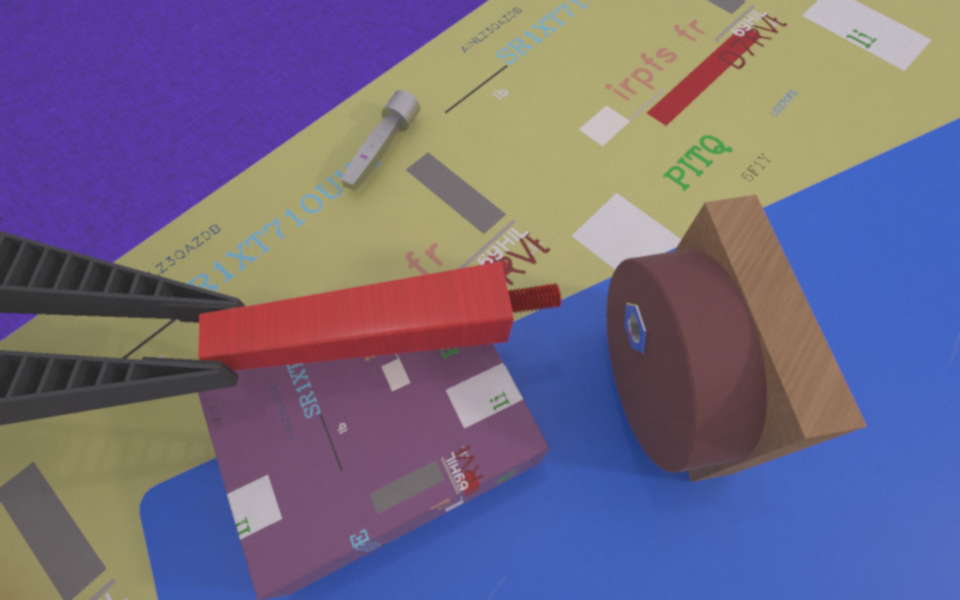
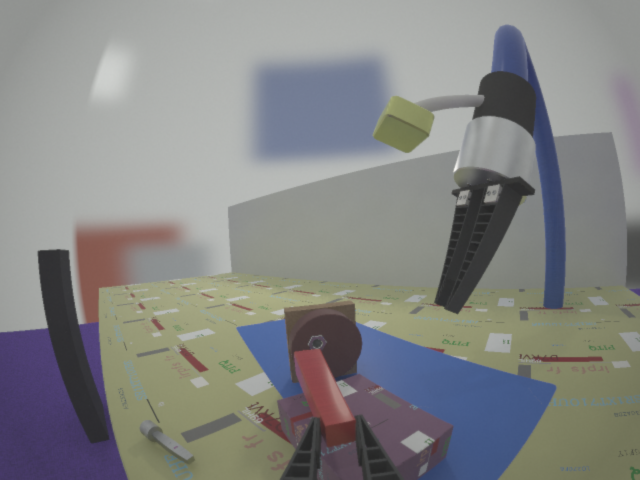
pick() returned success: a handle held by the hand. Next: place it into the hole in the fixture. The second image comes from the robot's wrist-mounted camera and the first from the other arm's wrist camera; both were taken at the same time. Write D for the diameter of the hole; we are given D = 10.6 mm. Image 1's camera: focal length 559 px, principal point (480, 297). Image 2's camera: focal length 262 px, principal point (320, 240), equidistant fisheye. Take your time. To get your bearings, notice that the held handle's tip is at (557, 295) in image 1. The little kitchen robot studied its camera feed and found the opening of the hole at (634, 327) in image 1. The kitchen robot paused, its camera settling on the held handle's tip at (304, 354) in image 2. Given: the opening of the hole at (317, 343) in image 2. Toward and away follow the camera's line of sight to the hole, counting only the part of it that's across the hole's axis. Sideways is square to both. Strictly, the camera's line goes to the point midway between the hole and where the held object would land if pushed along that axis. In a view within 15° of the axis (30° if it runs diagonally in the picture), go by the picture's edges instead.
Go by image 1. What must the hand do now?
Swing the handle's back end 2.7 degrees further from the camera, pivoting on its leading end. Move the handle 17.3 mm toward the bottom of the picture and 5.3 mm nearer to the camera. Then push it straight in.
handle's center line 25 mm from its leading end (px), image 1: (495, 303)
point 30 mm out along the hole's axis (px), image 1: (558, 340)
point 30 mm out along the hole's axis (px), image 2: (323, 354)
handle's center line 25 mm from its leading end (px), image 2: (308, 363)
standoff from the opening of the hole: 25.8 mm
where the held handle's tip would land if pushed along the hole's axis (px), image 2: (301, 344)
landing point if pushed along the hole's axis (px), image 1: (621, 284)
